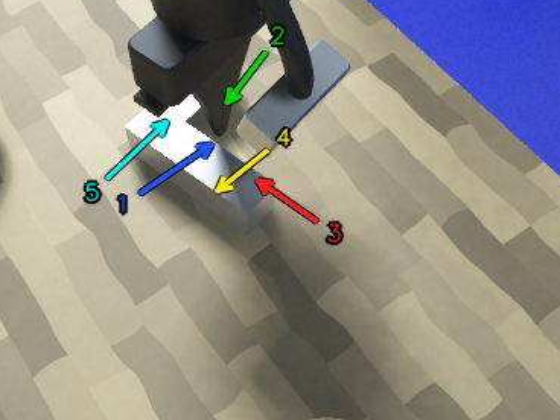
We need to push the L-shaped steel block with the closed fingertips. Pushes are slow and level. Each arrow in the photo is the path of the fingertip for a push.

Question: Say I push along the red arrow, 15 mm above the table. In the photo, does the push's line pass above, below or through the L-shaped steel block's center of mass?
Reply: Through it

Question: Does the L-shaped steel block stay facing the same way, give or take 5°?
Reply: Yes.
